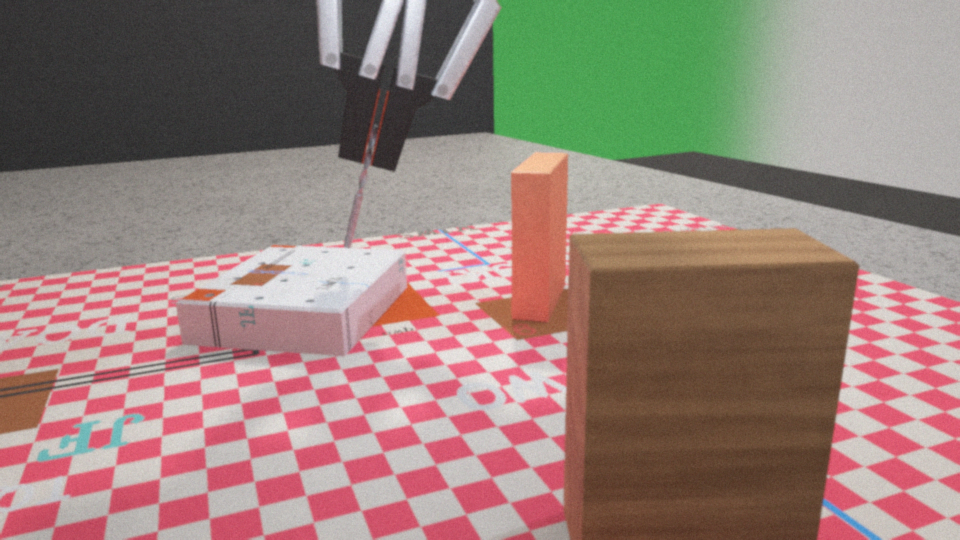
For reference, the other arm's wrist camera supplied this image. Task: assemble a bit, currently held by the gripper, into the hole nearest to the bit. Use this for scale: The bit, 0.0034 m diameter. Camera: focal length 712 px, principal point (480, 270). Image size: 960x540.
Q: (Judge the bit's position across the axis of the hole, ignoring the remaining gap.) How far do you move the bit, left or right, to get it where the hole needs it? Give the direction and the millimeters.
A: 0.9 mm right
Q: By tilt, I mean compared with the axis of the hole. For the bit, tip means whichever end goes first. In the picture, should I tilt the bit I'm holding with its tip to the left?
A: No
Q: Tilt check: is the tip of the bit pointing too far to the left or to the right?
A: left
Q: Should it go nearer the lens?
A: No
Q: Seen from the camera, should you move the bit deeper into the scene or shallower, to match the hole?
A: Deeper
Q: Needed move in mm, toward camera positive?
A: -6.6 mm
